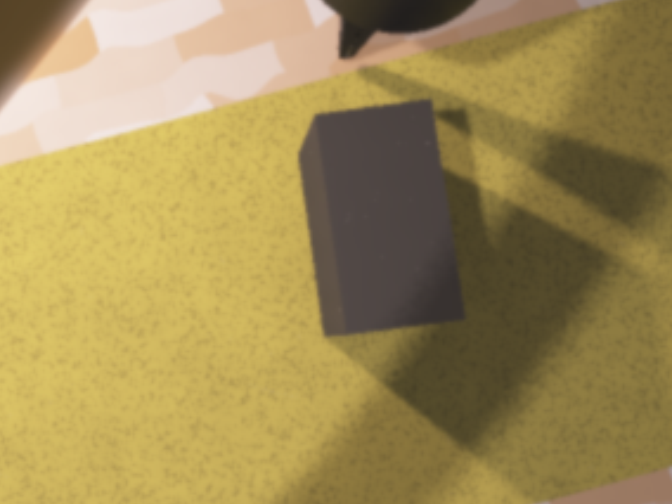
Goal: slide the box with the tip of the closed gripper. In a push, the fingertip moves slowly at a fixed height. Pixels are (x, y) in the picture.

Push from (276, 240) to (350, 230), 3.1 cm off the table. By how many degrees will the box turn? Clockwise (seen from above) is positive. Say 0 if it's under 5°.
0
